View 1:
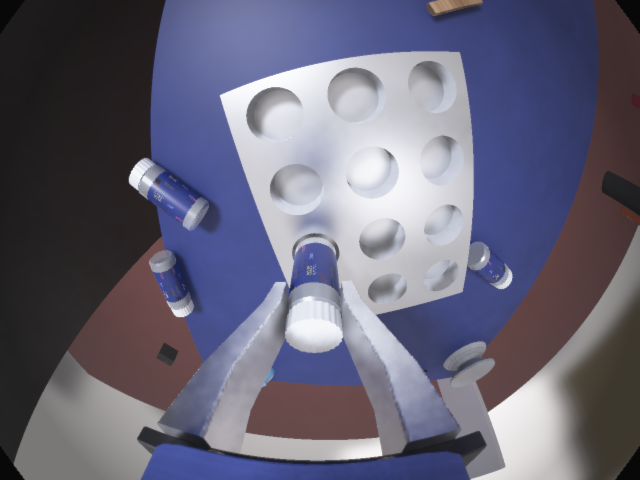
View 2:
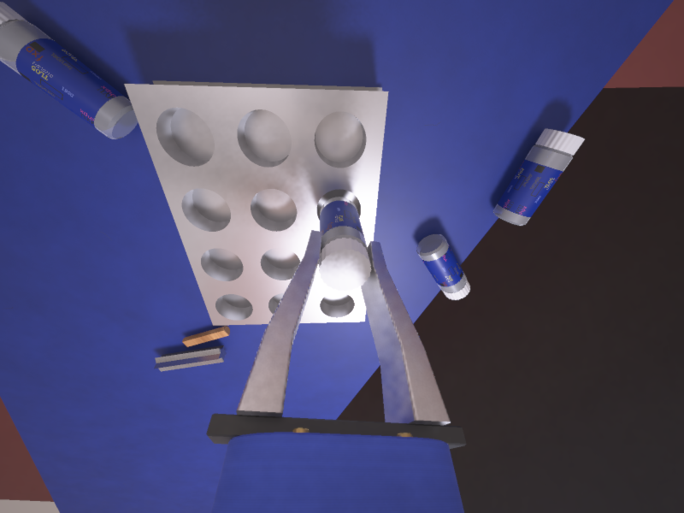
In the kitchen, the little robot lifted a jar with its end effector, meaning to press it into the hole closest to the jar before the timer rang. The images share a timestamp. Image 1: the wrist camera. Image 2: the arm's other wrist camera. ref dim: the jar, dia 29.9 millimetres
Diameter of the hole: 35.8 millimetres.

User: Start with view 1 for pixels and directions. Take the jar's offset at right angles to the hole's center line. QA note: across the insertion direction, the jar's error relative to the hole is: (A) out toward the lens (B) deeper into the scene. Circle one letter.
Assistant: A
